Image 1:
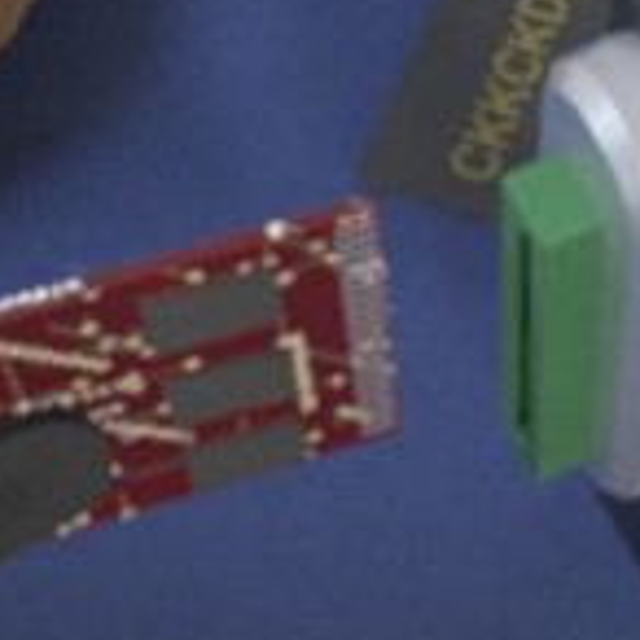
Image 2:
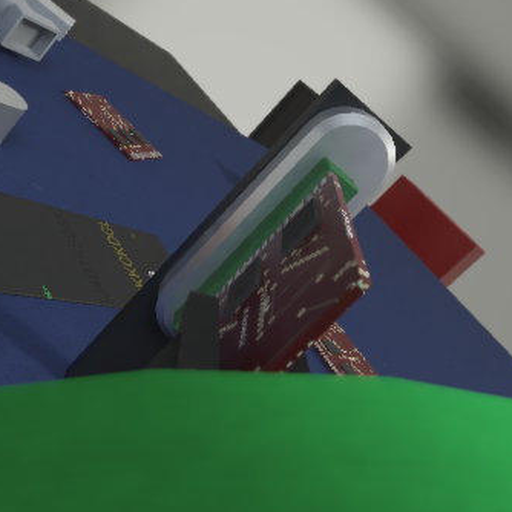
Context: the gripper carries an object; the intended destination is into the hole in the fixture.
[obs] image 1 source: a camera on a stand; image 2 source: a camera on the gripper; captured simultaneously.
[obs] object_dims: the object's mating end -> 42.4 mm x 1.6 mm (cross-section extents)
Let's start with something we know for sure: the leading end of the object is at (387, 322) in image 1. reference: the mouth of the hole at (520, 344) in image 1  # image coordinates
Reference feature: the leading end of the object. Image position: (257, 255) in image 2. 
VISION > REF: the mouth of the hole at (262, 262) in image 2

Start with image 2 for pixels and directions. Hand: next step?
Tilt the object's tail end 6° to the right and 7° away from the viewer, pivoting on its leading end. Move the object 0.7 mm to the right and 7.3 mm away from the viewer. Then slide it straight in.

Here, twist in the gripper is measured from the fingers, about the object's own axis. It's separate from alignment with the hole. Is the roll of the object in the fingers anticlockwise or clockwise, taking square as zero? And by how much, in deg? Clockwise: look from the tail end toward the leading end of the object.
23° clockwise
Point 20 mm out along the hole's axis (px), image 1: (334, 431)
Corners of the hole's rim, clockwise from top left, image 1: (515, 219), (528, 240), (524, 449), (513, 431)
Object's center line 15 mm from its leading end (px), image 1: (235, 368)
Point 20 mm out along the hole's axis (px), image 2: (270, 312)
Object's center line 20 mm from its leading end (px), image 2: (251, 297)
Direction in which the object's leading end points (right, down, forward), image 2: [0.12, -0.24, 0.96]
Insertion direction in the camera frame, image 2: [0.00, -0.34, 0.94]
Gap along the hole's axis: 11.2 mm
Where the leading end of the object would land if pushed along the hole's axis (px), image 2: (253, 232)
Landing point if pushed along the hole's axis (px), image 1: (491, 275)
